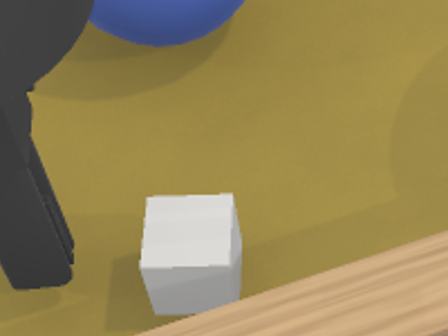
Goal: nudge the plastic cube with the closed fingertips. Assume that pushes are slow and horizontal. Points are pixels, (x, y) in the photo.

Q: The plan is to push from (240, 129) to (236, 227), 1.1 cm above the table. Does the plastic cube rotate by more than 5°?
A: Yes
